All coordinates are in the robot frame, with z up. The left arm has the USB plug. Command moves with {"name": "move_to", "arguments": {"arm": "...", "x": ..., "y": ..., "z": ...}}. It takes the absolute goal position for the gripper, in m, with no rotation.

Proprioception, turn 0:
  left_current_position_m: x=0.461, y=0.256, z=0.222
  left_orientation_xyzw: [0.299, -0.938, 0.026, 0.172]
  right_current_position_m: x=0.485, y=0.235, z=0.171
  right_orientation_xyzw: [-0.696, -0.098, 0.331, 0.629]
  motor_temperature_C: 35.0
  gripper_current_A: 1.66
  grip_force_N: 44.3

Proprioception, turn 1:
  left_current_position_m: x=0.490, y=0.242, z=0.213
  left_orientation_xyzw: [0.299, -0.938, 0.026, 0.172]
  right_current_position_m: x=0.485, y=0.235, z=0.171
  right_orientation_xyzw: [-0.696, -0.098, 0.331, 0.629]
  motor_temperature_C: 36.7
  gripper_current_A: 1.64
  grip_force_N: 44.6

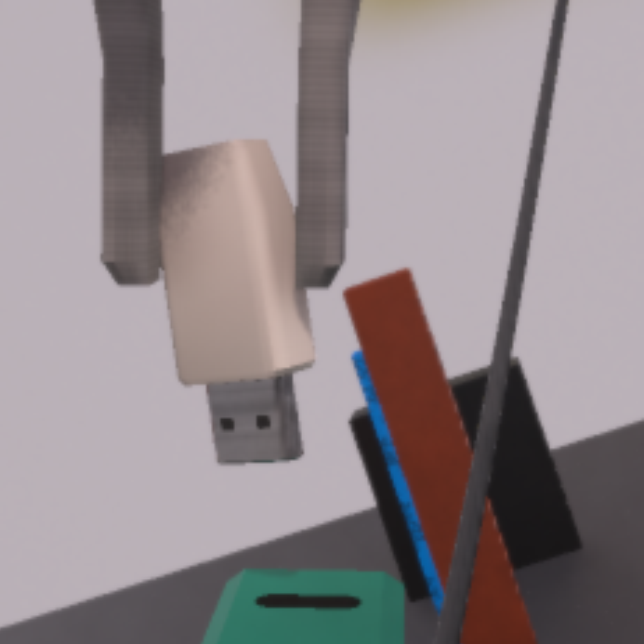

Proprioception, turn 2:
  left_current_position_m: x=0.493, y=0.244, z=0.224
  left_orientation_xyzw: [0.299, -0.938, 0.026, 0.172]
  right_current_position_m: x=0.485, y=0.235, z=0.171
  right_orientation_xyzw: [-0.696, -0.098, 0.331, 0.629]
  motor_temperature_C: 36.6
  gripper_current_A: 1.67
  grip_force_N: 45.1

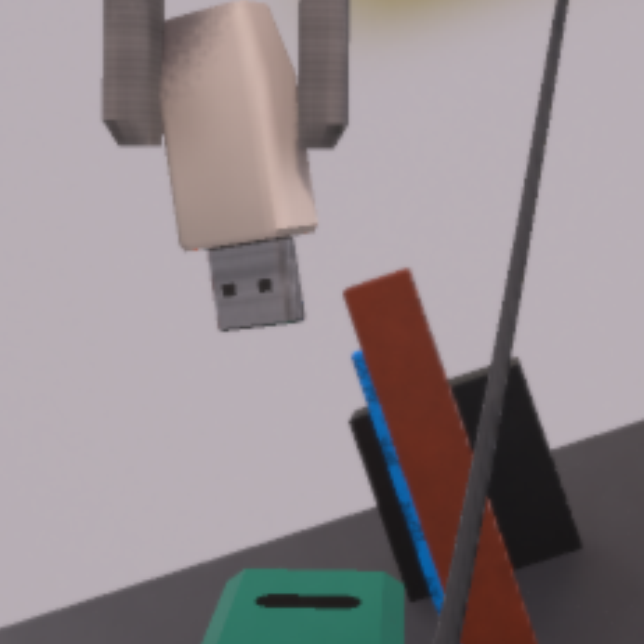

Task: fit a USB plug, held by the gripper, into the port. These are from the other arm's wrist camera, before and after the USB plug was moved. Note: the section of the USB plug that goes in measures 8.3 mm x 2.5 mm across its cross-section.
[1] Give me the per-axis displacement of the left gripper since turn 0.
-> x=0.032, y=-0.012, z=0.002
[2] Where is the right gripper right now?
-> x=0.485, y=0.235, z=0.171
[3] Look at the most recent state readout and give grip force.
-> 45.1 N
